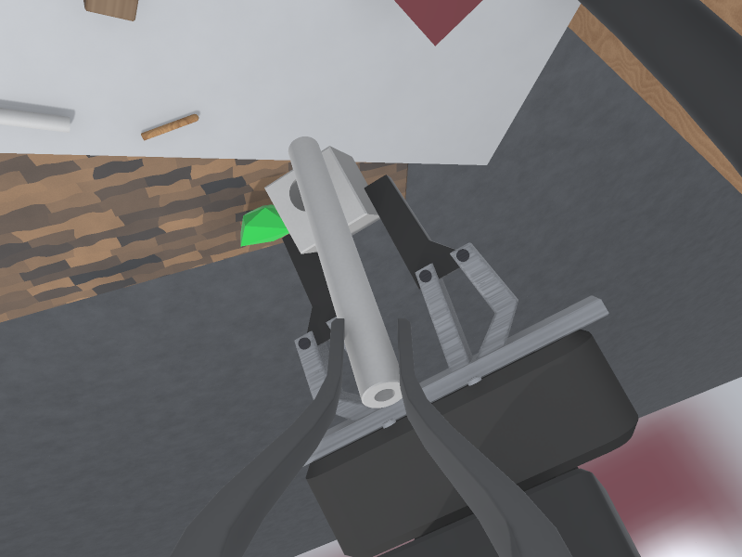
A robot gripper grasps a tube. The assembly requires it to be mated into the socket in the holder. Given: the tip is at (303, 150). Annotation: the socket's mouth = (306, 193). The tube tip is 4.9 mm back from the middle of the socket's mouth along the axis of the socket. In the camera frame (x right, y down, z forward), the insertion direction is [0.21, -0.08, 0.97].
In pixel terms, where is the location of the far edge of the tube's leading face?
(288, 151)
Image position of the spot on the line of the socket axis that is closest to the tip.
(301, 192)
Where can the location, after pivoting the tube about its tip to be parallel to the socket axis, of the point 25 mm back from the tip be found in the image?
(276, 139)
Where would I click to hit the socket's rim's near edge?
(323, 198)
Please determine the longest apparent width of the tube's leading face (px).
31 px
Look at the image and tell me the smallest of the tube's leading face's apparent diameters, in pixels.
27 px
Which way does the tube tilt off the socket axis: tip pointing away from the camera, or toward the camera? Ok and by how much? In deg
away, 41 deg
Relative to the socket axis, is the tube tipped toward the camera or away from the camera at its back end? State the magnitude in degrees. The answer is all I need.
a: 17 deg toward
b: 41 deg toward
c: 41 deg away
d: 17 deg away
b
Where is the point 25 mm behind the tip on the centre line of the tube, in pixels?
(318, 195)
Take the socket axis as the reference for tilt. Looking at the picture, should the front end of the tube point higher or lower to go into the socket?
lower
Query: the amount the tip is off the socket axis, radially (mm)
14.0 mm
